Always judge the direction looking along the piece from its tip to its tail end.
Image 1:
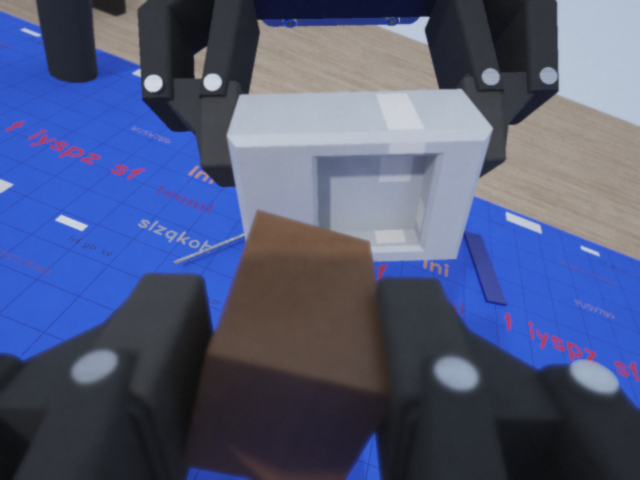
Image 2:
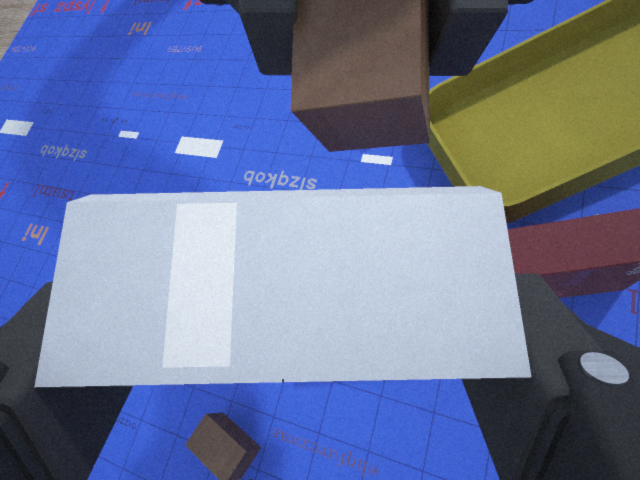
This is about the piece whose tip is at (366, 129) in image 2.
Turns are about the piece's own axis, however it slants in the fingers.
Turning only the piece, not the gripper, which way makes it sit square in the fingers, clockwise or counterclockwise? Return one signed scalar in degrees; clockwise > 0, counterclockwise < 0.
17
